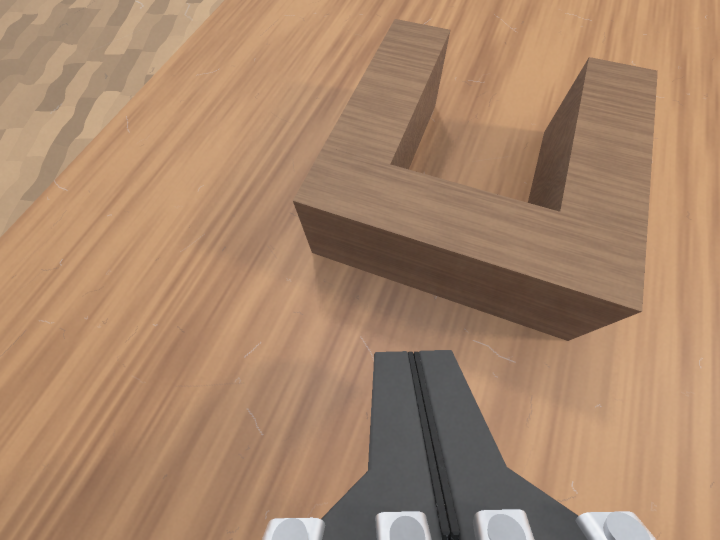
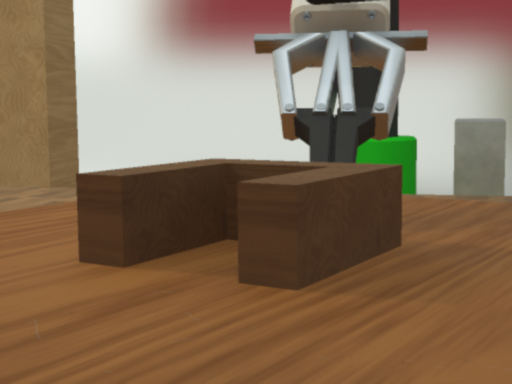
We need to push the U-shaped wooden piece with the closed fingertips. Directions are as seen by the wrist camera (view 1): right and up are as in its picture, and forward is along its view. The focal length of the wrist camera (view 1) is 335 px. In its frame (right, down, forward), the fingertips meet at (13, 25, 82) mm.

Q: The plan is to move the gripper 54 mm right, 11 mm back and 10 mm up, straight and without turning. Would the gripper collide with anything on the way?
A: No

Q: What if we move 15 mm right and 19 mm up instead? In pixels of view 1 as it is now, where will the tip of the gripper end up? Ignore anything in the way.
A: (473, 293)

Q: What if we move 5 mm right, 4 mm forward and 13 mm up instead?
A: (429, 316)

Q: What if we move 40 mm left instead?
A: (247, 371)
